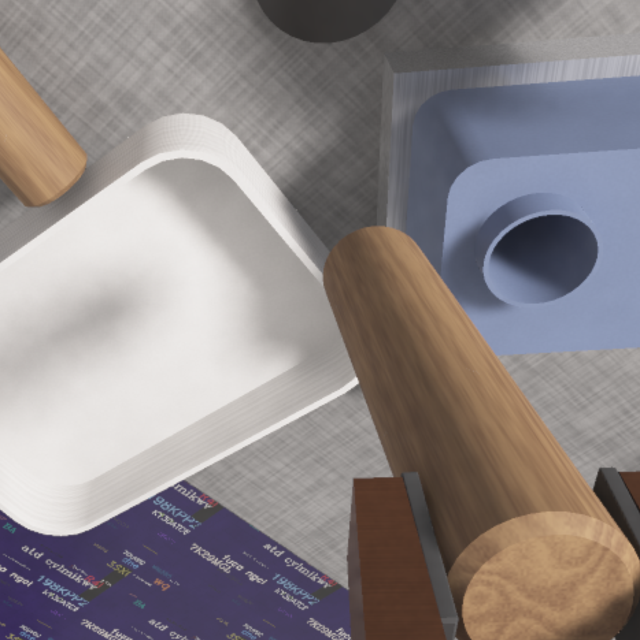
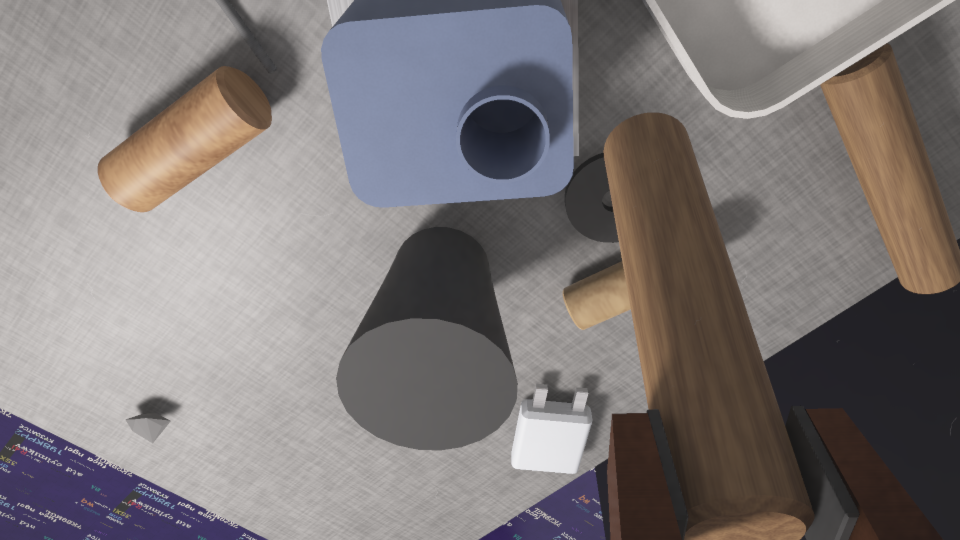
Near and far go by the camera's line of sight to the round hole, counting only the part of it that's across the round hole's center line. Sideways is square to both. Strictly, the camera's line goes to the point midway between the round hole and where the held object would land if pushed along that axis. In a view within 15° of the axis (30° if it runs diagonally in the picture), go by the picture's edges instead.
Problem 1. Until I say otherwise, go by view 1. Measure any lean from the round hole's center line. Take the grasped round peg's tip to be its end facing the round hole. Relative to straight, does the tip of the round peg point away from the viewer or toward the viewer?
away

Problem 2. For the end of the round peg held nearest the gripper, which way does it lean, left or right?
right

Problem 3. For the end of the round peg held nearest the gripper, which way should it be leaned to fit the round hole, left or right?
left

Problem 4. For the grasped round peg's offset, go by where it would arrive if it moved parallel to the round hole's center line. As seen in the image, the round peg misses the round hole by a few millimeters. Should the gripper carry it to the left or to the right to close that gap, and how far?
To the right, 39.0 mm
